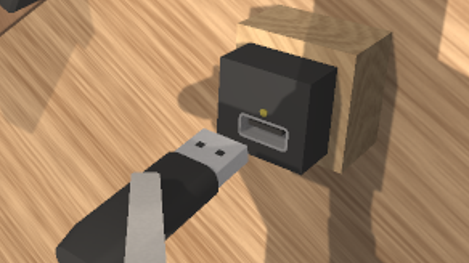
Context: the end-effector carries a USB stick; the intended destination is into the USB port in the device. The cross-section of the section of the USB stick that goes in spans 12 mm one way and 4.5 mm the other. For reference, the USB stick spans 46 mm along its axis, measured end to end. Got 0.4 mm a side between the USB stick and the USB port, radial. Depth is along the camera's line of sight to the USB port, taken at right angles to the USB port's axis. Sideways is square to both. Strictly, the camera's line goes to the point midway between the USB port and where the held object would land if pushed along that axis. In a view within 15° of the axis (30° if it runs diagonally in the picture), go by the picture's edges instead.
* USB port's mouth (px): (262, 132)
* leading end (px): (225, 144)
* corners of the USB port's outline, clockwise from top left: (241, 114), (286, 130), (284, 150), (240, 133)
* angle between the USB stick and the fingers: 42 degrees
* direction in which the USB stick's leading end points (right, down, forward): [0.66, -0.39, 0.65]
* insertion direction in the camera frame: [0.65, -0.27, 0.71]
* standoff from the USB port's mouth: 19.2 mm
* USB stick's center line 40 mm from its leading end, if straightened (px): (100, 227)
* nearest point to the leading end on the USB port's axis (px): (217, 162)
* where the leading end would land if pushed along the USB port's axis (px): (270, 114)
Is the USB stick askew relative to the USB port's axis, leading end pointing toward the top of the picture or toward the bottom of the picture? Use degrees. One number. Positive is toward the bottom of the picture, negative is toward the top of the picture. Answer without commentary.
-5
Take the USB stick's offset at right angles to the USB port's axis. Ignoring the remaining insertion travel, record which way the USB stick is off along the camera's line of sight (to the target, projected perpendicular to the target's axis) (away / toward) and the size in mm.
Toward, 5.2 mm
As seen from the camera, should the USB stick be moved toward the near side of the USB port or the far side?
far
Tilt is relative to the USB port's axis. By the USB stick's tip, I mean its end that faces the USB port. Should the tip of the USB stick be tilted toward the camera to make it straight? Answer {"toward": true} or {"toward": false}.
{"toward": false}
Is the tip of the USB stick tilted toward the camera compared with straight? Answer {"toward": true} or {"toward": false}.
{"toward": true}
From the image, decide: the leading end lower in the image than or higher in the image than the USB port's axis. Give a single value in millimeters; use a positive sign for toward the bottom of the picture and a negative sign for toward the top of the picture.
-2.4
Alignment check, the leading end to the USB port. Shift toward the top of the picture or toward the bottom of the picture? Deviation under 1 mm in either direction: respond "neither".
down
